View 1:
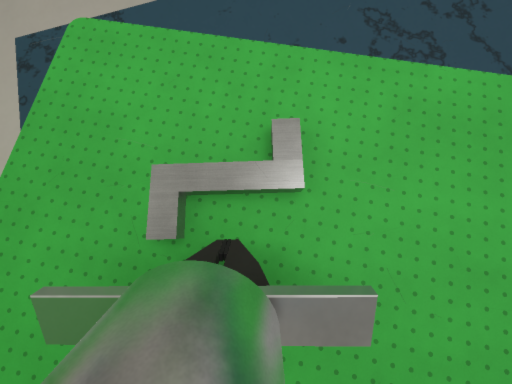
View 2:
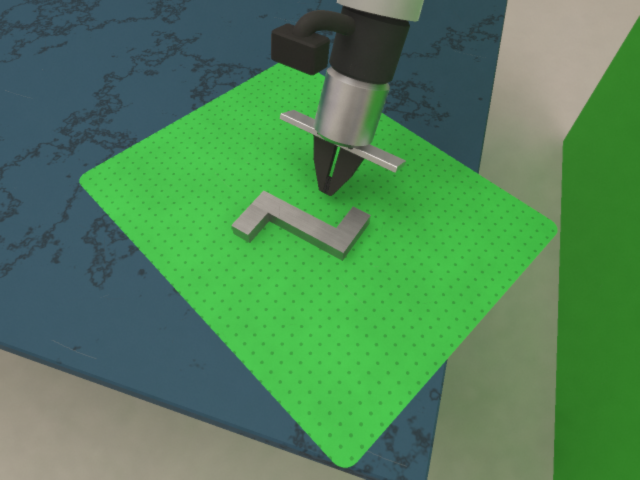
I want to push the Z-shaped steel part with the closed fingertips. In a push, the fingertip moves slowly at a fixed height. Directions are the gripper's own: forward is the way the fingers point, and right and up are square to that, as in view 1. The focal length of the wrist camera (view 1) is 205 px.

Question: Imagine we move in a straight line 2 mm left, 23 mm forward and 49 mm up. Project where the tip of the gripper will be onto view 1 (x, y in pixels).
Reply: (226, 166)

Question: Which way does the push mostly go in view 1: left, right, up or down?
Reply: up

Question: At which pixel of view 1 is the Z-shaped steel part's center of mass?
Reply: (228, 178)

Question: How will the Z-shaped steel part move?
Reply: It slides along with almost no turn.
